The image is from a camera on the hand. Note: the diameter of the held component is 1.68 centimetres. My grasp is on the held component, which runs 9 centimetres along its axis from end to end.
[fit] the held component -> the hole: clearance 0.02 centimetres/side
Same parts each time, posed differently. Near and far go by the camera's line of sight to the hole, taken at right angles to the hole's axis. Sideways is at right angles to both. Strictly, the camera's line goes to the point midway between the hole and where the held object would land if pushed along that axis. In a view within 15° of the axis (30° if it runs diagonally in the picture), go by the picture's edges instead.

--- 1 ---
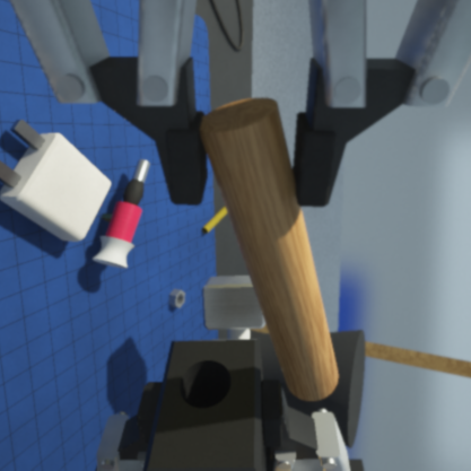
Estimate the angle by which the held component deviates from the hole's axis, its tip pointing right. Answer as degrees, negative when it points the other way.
+11
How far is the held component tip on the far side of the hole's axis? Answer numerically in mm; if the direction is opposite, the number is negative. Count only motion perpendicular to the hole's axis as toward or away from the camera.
-2.9
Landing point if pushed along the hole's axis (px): [311, 381]

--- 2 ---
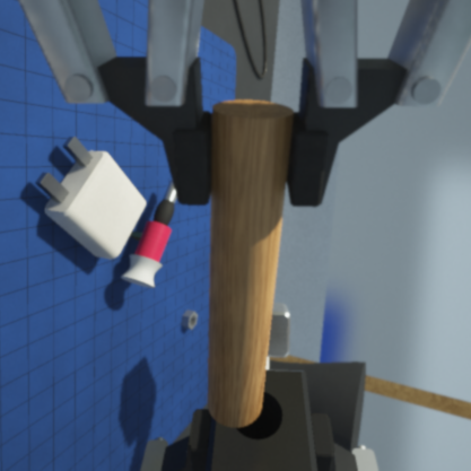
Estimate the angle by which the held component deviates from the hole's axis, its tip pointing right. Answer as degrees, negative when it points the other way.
-3
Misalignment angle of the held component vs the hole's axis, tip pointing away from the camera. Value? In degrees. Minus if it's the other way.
-3
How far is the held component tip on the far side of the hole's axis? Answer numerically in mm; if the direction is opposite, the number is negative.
-4.9
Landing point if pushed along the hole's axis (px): [235, 427]

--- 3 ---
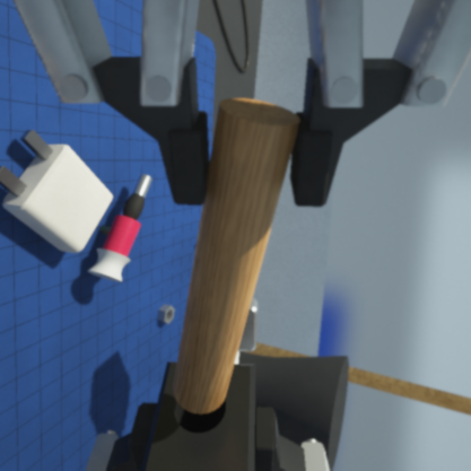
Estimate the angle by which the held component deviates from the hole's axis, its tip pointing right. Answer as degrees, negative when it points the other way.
-11
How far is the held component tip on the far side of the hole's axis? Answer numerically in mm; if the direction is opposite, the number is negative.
-1.6
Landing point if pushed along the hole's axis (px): [202, 411]

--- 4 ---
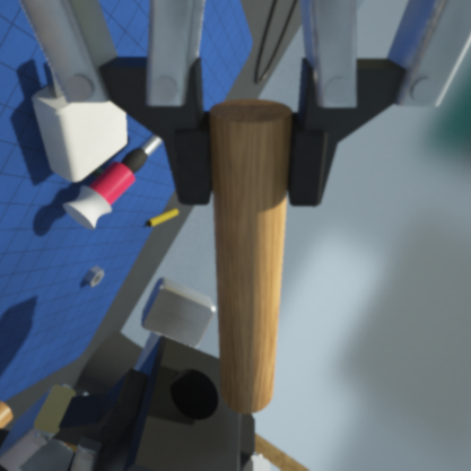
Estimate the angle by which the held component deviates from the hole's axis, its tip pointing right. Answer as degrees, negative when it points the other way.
+24
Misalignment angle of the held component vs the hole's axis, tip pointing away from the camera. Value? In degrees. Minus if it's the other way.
+17
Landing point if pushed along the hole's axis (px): [231, 407]
